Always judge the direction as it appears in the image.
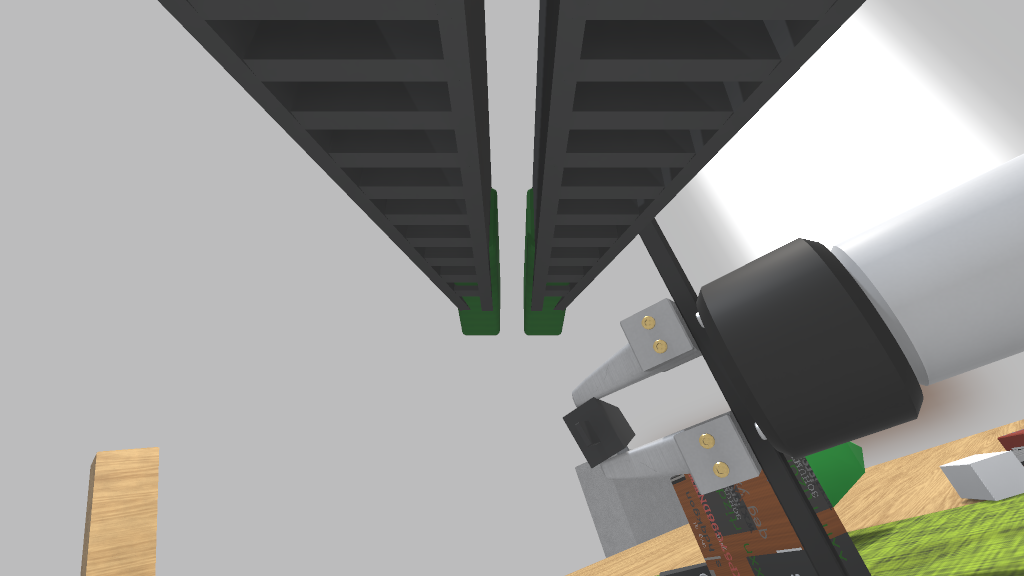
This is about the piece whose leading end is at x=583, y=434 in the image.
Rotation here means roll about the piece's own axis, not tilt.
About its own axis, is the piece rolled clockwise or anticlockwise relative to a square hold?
Anticlockwise
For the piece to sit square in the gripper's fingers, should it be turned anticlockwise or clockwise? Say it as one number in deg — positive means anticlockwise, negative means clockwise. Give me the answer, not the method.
-9
